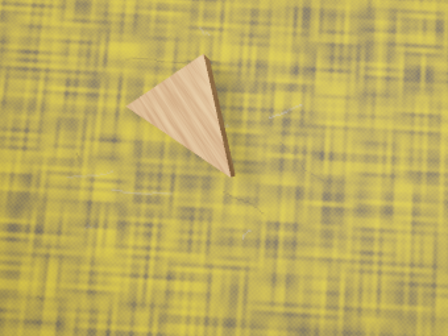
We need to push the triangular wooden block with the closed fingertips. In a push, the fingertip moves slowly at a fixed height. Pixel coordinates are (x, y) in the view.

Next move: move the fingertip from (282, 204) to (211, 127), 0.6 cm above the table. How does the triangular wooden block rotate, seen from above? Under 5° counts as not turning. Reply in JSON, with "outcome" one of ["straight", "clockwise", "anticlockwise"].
{"outcome": "clockwise"}
